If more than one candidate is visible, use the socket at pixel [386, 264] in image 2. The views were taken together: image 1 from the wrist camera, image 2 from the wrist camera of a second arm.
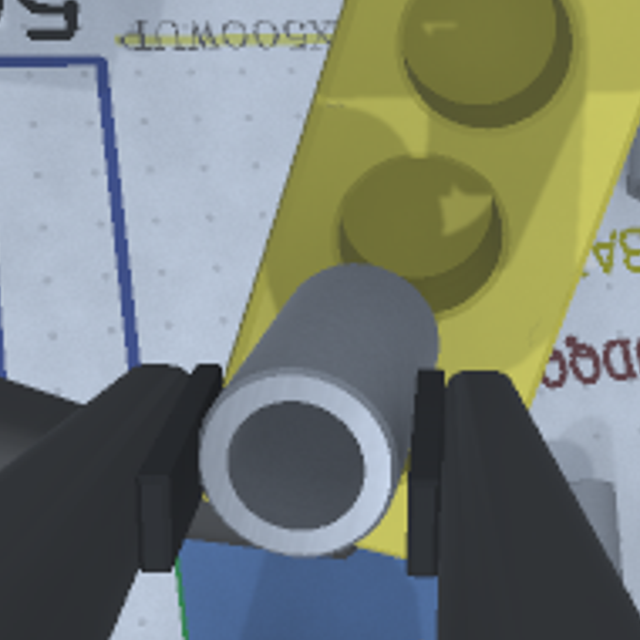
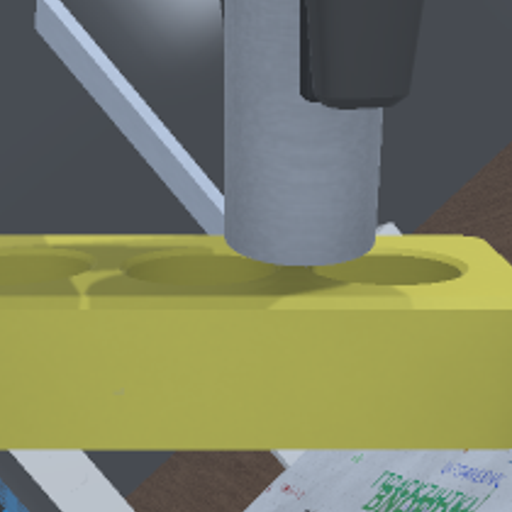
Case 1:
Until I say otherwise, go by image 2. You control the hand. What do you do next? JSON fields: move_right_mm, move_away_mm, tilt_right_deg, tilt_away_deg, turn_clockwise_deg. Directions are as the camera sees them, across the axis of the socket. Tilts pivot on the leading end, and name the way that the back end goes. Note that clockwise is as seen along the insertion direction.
{"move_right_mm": 9.8, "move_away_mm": 4.0, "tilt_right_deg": -2, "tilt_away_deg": 10, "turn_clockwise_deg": 0}
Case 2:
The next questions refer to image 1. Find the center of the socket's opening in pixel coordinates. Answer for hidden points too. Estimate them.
(358, 419)
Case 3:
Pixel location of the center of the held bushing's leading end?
(358, 341)
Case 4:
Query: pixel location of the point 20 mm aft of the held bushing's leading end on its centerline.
(320, 417)
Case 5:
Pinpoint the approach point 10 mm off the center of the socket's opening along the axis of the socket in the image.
(358, 461)
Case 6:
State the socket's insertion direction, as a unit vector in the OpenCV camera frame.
[-0.08, -0.27, 0.96]
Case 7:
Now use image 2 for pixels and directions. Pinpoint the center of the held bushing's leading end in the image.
(299, 236)
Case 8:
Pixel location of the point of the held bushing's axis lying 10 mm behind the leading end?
(302, 149)
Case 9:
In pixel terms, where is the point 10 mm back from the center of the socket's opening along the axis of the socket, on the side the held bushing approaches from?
(388, 178)
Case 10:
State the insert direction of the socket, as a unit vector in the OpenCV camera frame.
[0.00, 0.98, 0.19]
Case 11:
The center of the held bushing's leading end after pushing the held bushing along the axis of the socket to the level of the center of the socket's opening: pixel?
(299, 271)
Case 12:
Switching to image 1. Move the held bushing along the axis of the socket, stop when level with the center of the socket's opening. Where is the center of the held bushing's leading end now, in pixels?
(358, 327)
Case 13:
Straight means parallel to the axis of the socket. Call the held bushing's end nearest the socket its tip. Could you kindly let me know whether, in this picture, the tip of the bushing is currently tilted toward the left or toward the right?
The tip is tilted toward the right.
